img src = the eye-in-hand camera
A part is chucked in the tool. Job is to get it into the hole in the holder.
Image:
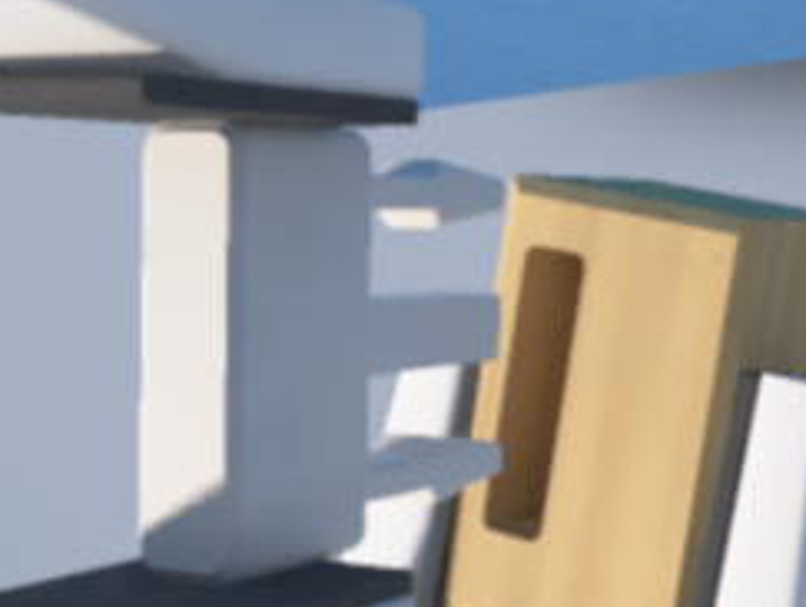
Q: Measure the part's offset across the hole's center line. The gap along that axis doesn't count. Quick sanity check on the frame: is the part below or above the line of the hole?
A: Above
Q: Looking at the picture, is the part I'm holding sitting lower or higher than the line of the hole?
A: higher
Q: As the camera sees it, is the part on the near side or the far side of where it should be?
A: the near side
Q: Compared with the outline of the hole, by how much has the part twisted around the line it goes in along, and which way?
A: Anticlockwise, 9°.
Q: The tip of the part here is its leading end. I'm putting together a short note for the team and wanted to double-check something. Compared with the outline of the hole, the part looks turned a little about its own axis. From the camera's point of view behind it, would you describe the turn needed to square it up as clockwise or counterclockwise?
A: Clockwise
